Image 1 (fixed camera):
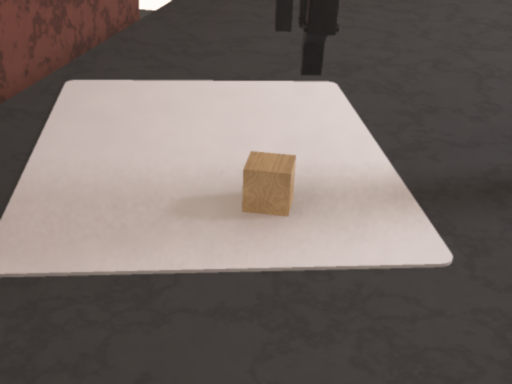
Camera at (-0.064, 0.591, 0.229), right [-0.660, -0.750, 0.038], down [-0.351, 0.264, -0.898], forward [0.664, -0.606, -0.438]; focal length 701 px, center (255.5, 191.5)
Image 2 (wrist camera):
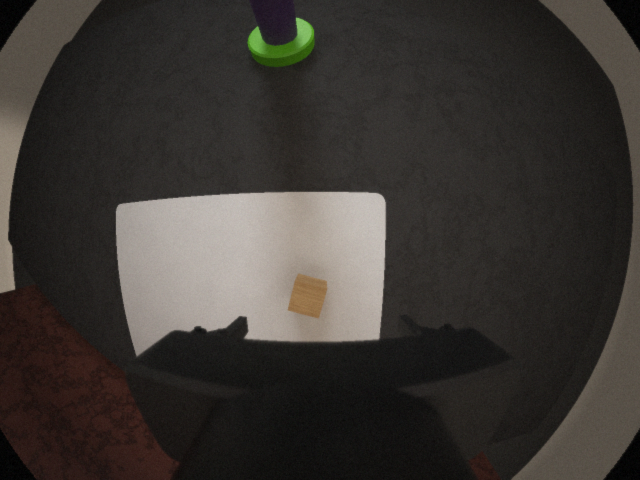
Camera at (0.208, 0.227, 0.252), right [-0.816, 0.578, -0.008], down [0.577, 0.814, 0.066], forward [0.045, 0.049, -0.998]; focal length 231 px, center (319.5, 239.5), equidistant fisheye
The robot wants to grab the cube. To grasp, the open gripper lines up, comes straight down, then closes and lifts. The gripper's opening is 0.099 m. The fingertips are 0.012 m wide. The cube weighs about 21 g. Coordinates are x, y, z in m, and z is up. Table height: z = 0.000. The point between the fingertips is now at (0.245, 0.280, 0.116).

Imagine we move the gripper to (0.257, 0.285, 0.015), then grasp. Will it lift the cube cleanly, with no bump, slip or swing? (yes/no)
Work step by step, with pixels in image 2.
Open fingertips: (270, 295) and (361, 294)
Their height above the table: 0.015 m
Way in: clear.
The fingers overlap it by 0.018 m from their tips.
Width at the pads: 0.034 m
Once gripped, the pads press on it about 10° from head-on.
Weight: about 21 g
Center of mass: (308, 295), 0.002 m horizontally from the middle of where it's gripped
The pads can hold that.
Answer: yes

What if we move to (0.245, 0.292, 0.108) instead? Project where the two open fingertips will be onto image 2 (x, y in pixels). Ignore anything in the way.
(261, 332) and (402, 330)

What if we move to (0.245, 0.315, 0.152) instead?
(269, 394) and (439, 383)

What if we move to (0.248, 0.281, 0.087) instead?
(256, 311) and (383, 310)

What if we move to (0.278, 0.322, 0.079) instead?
(262, 360) and (374, 359)

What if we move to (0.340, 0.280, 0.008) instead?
(218, 324) and (297, 329)

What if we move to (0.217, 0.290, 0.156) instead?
(278, 346) and (468, 332)

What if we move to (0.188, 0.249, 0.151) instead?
(275, 238) and (473, 236)

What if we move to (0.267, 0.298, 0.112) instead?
(243, 354) and (381, 355)
